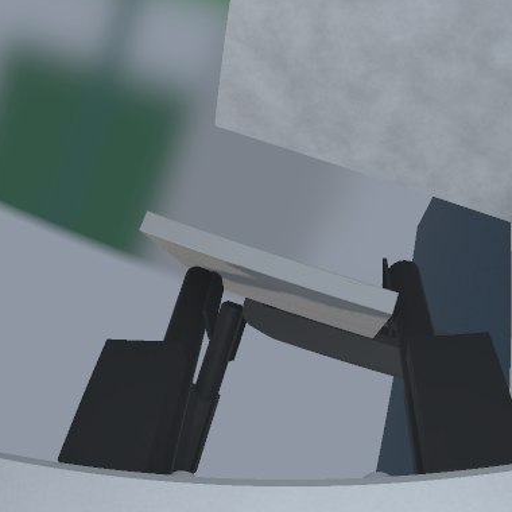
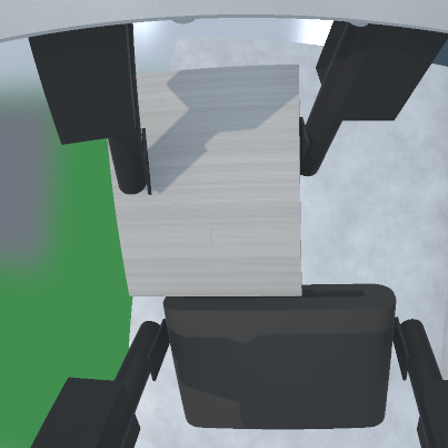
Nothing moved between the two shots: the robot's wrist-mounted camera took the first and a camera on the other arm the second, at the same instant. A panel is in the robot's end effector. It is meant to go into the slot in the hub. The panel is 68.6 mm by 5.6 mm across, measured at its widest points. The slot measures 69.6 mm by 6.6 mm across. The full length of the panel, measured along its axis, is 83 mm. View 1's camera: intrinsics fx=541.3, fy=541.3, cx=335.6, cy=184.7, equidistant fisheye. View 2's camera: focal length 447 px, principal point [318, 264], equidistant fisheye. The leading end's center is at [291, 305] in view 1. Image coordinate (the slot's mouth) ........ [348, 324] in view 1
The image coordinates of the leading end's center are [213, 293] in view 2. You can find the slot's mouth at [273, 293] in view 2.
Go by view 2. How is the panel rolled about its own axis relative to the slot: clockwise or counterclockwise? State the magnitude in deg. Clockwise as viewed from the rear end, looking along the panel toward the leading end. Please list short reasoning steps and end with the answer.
Across its leading end, its midline runs from [131, 293] to [301, 293]
Matched to the slot, that would run from [131, 293] to [301, 292]
So it's rolled about 0°
Final answer: 0 degrees
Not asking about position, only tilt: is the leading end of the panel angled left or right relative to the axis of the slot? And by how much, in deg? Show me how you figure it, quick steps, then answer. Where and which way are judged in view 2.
Leading end at [213, 293]
50 mm back along its center line: [202, 164]
If it were straight, that would be at [202, 164]
The difference has a component of 0.0 px right
At about 2.82 px/mm, that's 0.0 / 2.82 = 0.0 mm
Its rear end leans asin(0.0 / 50) = 0° that way
Final answer: 0 degrees
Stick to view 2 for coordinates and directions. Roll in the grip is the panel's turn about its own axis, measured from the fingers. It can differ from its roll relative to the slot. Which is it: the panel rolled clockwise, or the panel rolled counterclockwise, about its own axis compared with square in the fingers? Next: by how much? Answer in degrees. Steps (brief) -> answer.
Across its leading end, its midline runs from [131, 293] to [301, 293]
Square in the fingers, that would run from [126, 306] to [297, 280]
So it's rolled about 20° clockwise
Final answer: clockwise, 20 degrees
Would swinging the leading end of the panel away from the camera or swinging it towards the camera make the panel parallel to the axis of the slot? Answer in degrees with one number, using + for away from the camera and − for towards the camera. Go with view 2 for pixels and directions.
0
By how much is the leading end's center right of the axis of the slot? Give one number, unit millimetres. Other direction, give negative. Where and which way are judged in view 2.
-23.2
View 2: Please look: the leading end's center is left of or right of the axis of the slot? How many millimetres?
left, 23.2 mm
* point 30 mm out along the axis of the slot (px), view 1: [349, 315]
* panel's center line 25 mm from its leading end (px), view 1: [285, 296]
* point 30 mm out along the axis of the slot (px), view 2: [270, 218]
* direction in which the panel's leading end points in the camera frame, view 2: [0.00, 0.92, 0.38]
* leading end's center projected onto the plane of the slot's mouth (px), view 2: [213, 293]
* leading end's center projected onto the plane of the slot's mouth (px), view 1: [292, 305]
